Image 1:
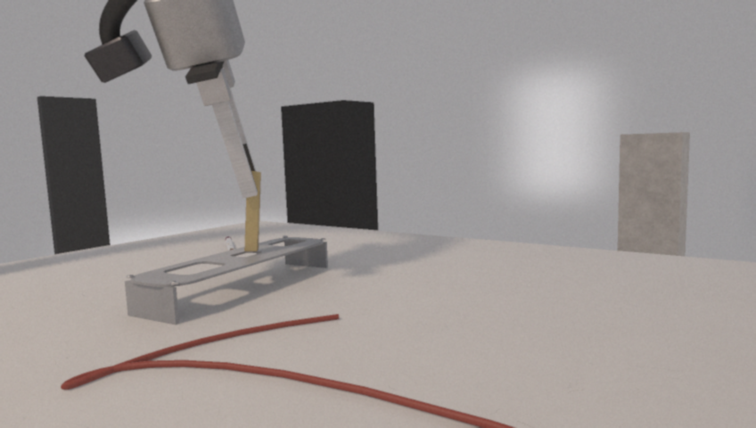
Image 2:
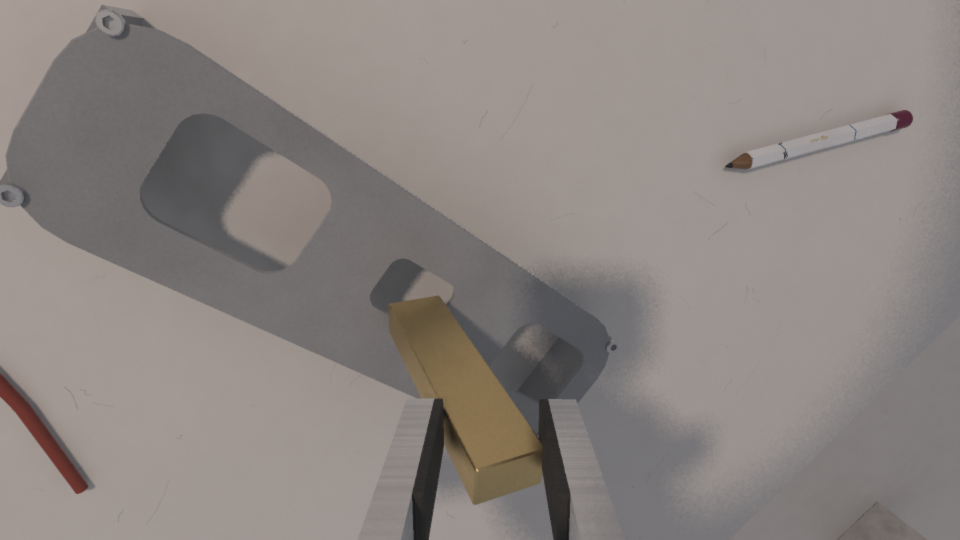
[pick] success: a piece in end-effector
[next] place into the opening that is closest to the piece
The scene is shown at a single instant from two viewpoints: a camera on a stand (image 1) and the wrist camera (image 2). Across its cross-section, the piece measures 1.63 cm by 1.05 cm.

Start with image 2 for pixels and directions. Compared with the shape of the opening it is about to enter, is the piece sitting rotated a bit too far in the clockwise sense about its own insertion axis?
No

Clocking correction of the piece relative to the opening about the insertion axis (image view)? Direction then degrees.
CW 37 deg

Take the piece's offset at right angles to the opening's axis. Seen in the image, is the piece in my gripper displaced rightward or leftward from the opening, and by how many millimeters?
Leftward, 2.1 mm

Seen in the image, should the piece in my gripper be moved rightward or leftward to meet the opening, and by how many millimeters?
Rightward, 2.1 mm

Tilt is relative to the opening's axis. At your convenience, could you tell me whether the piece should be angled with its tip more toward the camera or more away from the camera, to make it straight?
Away

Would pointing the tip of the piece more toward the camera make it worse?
Yes

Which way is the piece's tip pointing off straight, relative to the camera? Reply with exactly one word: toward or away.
toward

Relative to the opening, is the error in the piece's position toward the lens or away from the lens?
Away from the lens

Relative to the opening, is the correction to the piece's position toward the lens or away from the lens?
Toward the lens

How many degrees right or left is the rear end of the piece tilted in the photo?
3° right.

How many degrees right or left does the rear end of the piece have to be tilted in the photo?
3° left.

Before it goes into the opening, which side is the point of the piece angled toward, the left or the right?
It's angled toward the left.
